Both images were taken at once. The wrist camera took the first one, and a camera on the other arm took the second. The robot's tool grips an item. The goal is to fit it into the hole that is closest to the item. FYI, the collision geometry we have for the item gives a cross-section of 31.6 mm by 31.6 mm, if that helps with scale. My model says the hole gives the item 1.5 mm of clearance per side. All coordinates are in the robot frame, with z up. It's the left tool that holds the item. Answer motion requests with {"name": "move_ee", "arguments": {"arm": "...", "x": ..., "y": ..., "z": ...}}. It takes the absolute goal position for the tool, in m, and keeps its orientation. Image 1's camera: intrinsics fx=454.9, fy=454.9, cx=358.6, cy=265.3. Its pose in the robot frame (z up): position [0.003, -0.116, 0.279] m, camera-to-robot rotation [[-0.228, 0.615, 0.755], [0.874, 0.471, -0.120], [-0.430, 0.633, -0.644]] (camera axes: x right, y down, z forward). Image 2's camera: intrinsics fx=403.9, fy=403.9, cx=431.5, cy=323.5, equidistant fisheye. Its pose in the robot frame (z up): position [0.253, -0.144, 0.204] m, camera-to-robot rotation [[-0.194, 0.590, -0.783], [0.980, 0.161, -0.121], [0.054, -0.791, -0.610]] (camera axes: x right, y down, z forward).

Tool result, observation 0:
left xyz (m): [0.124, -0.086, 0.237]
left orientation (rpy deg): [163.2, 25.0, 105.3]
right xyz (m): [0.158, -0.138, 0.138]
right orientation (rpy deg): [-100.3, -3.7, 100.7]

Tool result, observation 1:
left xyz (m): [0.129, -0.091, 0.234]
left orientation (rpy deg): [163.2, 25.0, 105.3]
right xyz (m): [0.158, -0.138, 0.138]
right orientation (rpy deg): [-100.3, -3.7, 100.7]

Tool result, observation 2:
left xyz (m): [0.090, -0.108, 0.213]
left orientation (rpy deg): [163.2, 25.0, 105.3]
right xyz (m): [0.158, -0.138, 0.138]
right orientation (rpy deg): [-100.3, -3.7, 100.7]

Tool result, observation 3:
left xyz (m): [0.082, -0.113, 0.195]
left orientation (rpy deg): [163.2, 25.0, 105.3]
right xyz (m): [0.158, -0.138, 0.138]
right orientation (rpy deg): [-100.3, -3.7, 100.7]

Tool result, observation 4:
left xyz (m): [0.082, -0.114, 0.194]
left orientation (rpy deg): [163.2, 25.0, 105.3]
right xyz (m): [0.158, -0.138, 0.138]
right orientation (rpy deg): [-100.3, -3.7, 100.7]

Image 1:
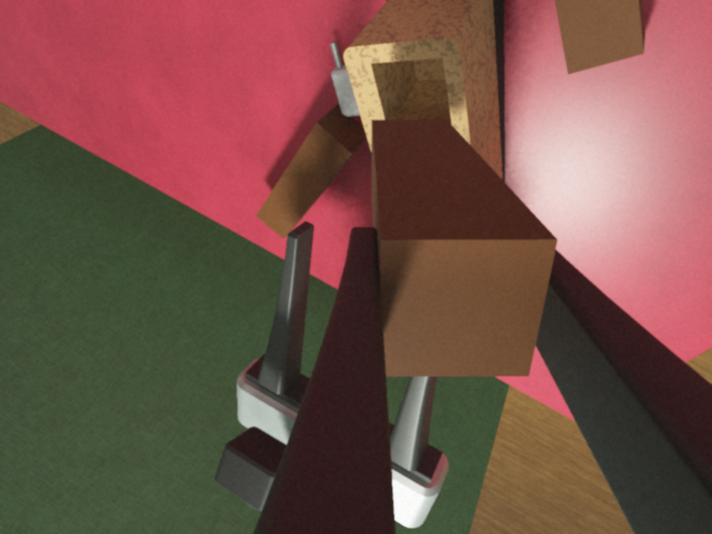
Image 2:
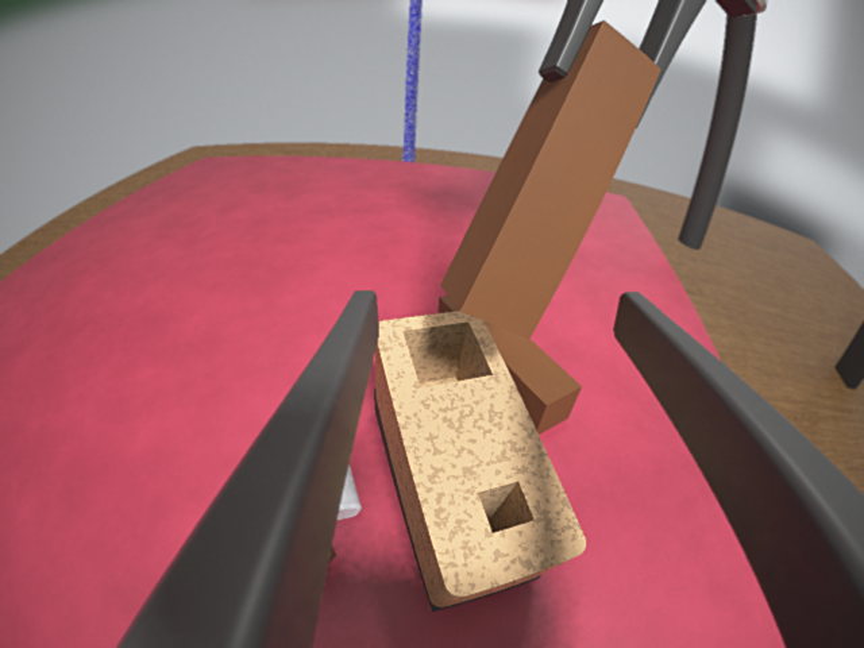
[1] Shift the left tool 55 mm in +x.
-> {"name": "move_ee", "arguments": {"arm": "left", "x": 0.137, "y": -0.114, "z": 0.194}}
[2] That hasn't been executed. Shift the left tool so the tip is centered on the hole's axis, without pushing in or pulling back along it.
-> {"name": "move_ee", "arguments": {"arm": "left", "x": 0.078, "y": -0.125, "z": 0.195}}
